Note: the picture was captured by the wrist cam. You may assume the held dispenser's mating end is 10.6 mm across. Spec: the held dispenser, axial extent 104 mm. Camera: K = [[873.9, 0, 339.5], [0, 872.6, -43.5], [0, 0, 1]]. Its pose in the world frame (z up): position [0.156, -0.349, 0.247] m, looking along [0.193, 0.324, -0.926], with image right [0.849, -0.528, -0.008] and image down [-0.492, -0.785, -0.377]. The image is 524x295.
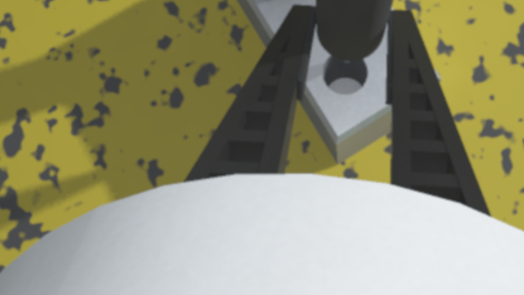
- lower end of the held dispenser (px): (346, 58)
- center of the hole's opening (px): (345, 72)
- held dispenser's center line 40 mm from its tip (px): (352, 14)
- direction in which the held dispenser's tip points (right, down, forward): [-0.02, 0.34, 0.94]
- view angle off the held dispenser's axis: 13 degrees
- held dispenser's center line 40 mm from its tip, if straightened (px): (346, 6)
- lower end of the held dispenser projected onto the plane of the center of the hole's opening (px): (346, 60)
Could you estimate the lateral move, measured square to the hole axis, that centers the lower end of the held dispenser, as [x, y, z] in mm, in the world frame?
[-2.0, -2.4, 0.0]
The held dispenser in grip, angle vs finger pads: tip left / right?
left
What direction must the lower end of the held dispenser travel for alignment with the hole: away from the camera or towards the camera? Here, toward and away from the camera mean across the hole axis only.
towards
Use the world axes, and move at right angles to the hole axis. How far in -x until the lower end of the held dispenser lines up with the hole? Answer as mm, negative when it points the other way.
+2
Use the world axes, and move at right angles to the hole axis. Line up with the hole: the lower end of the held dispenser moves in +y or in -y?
-y
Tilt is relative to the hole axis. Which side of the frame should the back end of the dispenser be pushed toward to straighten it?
Left
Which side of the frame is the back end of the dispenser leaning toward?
Right
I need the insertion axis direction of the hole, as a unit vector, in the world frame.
[0.00, 0.00, -1.00]
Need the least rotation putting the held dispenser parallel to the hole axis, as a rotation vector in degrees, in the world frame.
[-3, 0, 0]
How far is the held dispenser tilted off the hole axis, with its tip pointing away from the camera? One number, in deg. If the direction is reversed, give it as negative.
+2
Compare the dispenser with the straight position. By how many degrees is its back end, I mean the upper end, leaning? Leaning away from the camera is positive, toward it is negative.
-2°
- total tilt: 3 degrees
